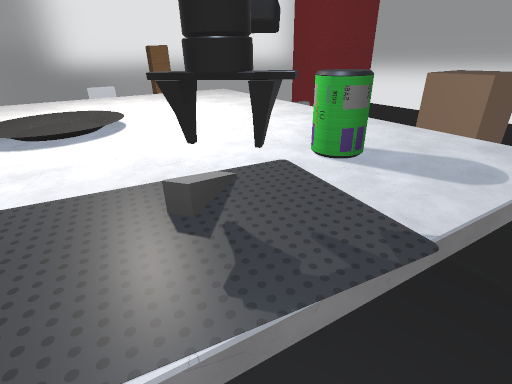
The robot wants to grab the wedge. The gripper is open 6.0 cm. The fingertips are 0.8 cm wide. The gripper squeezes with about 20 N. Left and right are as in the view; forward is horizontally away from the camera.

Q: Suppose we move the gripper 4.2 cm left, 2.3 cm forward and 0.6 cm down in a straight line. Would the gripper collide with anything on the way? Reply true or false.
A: false
